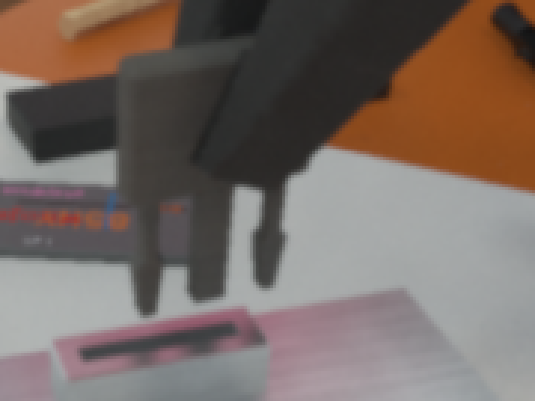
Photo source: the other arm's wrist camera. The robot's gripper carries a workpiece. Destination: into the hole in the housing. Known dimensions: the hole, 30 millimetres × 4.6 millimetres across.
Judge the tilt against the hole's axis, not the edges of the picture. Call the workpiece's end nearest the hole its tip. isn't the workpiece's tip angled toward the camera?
no

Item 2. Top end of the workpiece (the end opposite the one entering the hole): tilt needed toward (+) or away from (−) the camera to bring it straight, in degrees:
-2°

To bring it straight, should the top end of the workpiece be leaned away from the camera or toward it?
Lean it 2 degrees away from the camera.

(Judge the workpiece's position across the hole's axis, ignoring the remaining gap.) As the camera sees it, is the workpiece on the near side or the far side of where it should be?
the far side

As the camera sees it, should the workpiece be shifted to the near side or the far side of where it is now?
the near side

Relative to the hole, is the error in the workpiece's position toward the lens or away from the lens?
Away from the lens

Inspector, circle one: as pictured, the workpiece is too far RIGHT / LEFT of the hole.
Right

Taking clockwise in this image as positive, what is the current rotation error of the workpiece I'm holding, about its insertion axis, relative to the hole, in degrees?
-5°

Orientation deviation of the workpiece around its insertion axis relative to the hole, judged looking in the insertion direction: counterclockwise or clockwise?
counterclockwise

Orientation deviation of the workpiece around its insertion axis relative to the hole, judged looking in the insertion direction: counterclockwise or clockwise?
counterclockwise
